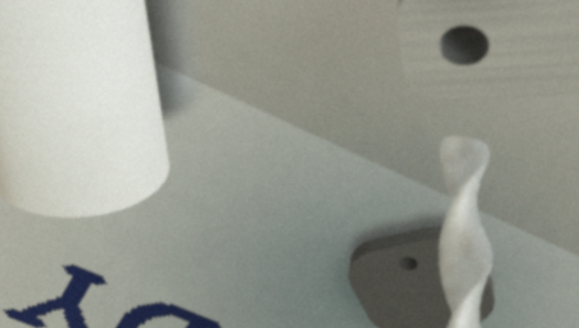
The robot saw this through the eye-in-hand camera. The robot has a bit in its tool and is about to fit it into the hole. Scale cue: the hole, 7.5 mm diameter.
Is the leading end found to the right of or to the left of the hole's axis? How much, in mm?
0.1 mm left
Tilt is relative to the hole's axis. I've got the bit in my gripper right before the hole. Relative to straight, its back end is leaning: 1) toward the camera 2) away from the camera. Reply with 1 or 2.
2
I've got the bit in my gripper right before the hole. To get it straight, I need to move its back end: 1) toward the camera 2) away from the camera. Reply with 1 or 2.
1
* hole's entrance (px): x=464, y=45
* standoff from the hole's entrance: 22.3 mm
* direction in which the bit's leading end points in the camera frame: [0.06, -0.67, 0.74]
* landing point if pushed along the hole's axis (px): x=463, y=44
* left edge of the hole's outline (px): x=439, y=46
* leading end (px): x=465, y=144
